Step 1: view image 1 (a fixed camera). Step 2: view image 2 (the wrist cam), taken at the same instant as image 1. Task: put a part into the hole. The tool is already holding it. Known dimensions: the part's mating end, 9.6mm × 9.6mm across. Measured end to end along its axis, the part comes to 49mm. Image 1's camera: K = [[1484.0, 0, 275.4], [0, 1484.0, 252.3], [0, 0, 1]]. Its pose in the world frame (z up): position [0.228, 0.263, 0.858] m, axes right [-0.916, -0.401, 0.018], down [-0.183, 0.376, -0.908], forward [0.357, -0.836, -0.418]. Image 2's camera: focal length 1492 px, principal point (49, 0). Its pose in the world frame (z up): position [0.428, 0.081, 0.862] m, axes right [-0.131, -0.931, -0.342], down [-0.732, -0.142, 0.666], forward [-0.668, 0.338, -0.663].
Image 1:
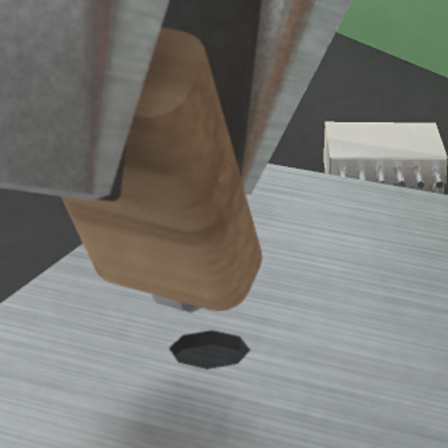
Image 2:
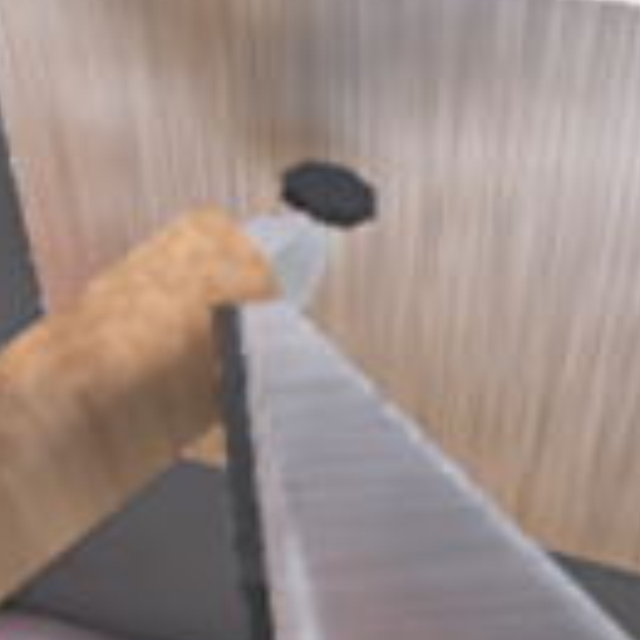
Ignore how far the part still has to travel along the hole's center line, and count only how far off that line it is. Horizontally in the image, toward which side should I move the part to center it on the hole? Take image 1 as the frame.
The right.

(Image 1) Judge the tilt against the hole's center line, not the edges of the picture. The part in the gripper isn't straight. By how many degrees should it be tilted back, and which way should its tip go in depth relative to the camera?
32.8°, tip toward the camera

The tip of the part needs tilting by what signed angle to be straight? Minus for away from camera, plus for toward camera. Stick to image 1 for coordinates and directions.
+32.8°

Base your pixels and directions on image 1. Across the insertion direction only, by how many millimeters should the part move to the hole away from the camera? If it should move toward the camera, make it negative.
-1 mm

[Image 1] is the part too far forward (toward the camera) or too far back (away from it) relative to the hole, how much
too far back, 1 mm

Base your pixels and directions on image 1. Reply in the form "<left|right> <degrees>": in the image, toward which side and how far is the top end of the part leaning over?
left 10.5

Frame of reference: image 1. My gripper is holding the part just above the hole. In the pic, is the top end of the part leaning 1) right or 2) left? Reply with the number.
2
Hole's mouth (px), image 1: (209, 349)
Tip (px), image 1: (191, 295)
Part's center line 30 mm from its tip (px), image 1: (142, 166)
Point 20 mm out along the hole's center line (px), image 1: (209, 212)
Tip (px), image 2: (313, 233)
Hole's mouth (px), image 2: (328, 195)
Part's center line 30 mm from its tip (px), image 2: (77, 416)
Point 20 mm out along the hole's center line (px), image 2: (282, 352)
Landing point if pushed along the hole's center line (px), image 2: (329, 178)
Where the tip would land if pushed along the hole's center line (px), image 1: (191, 344)

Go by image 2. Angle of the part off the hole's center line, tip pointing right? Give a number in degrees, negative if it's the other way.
+32.4

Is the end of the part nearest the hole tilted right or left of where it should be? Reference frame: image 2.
right
